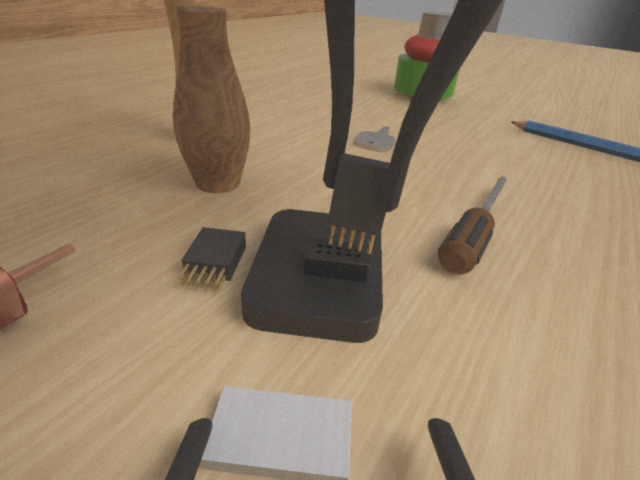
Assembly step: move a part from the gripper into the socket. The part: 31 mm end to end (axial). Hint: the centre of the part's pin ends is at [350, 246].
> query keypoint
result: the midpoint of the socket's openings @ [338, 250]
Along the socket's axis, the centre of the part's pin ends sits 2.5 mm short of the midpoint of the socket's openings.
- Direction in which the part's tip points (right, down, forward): [-0.16, 0.89, 0.43]

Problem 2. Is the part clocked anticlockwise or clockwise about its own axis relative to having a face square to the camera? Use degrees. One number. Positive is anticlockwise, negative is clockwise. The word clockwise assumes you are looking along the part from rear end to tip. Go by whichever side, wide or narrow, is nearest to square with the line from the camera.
-2
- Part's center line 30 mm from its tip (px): [368, 165]
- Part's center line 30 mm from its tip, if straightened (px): [359, 169]

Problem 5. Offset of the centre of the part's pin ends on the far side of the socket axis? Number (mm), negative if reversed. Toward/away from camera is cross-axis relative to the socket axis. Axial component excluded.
0

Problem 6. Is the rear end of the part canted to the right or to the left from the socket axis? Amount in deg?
Right, 5°

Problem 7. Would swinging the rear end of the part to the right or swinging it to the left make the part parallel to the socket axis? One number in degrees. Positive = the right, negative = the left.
-5

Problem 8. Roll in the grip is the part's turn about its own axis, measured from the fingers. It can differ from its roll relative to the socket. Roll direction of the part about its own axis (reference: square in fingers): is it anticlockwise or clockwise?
Anticlockwise

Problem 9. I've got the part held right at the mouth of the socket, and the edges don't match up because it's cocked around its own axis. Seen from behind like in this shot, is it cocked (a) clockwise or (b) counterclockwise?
a

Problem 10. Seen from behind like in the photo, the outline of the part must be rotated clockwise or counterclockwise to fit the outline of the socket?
counterclockwise
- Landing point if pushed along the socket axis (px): [349, 251]

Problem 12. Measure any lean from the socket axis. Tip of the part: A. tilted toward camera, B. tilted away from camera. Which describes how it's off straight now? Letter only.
A
